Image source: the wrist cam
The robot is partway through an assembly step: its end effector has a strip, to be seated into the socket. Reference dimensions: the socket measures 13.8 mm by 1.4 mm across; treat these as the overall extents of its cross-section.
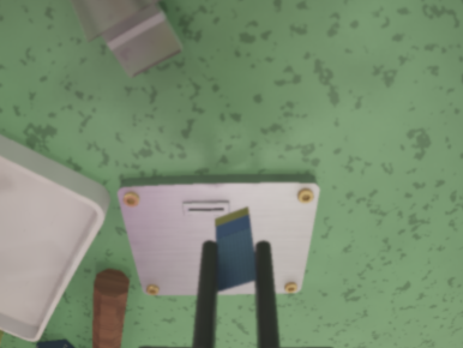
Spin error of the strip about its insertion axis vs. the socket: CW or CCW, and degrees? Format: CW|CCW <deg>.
CCW 25
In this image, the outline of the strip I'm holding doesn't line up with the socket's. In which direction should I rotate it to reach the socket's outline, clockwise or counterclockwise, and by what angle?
Clockwise, 25°.
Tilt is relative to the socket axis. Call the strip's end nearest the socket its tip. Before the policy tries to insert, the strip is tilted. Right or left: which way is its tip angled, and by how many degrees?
Left, 3 degrees
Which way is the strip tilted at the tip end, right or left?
Left
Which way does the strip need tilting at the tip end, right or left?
Right
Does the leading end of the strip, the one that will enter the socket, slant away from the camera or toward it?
toward
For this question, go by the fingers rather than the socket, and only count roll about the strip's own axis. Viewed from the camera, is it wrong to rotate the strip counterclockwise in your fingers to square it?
Yes
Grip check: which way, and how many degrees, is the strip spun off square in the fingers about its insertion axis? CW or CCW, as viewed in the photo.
CCW 24°
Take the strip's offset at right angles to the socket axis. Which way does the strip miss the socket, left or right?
right
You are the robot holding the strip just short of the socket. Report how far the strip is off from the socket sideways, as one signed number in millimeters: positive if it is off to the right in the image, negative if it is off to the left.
+9.6 mm
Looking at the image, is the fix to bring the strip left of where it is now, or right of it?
The fix is to bring it left.
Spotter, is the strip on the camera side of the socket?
Yes
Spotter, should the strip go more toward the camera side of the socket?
No
